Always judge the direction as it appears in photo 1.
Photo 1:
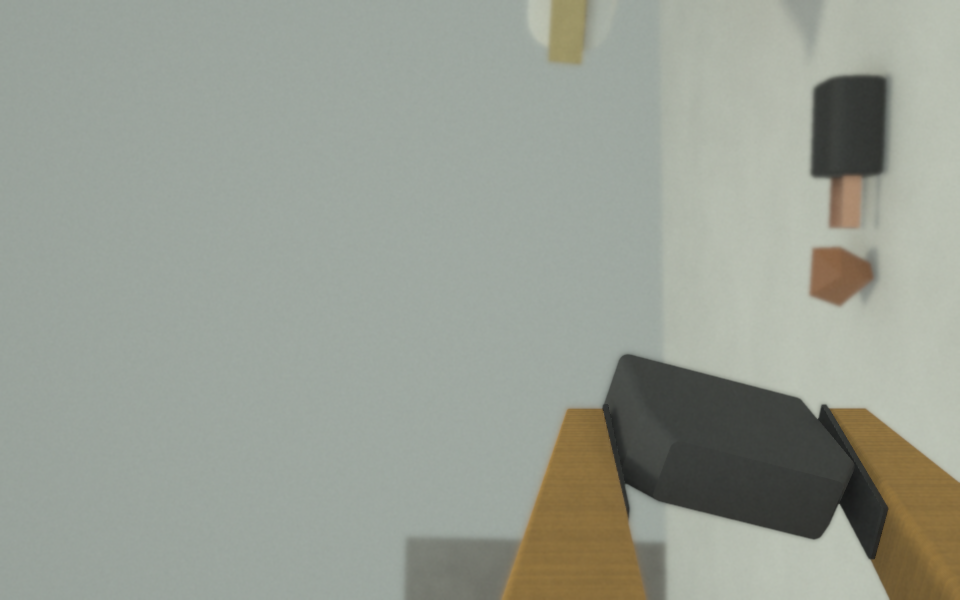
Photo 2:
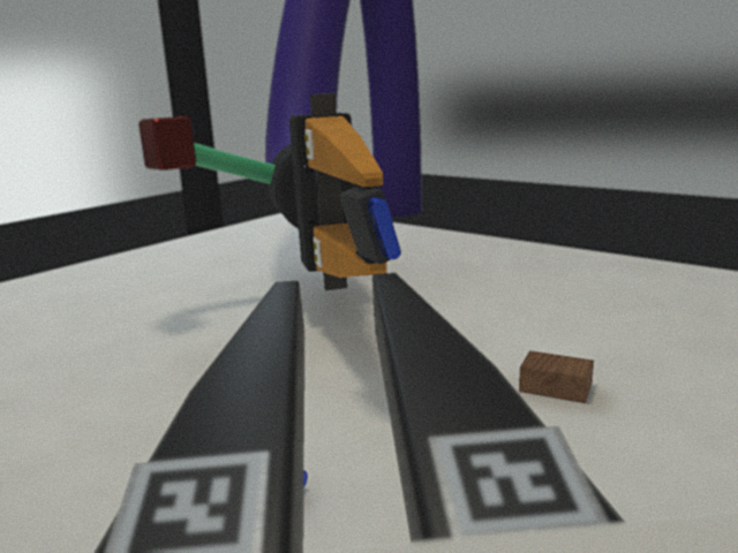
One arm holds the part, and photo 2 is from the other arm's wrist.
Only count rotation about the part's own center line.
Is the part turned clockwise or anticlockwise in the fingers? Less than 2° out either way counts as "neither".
clockwise
